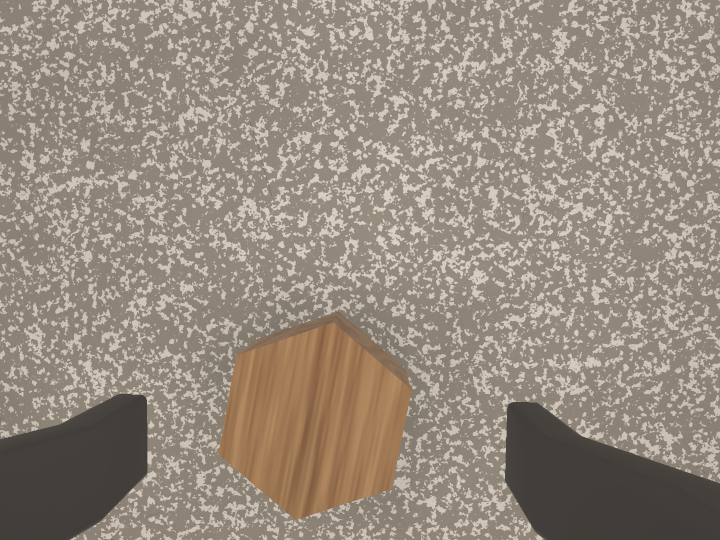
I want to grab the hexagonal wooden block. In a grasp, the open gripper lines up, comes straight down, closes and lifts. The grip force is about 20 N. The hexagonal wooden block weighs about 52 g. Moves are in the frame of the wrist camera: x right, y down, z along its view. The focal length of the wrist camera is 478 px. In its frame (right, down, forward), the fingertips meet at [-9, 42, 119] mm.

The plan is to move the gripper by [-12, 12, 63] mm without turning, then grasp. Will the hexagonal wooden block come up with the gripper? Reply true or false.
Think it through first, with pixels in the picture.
Open fingertips: [188, 409] and [422, 414]
Their height above the table: 8 mm
Way in: clear.
The fingers overlap it by 19 mm from their tips.
Width at the pads: 63 mm
Once gripped, the pads press on it about 10° from head-on.
Weight: about 52 g
Center of mass: [318, 408], 3 mm horizontally from the middle of where it's gripped
The pads can hold that.
Answer: true

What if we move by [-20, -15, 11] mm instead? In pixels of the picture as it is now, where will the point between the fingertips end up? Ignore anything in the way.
[256, 368]

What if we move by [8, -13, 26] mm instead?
[357, 366]
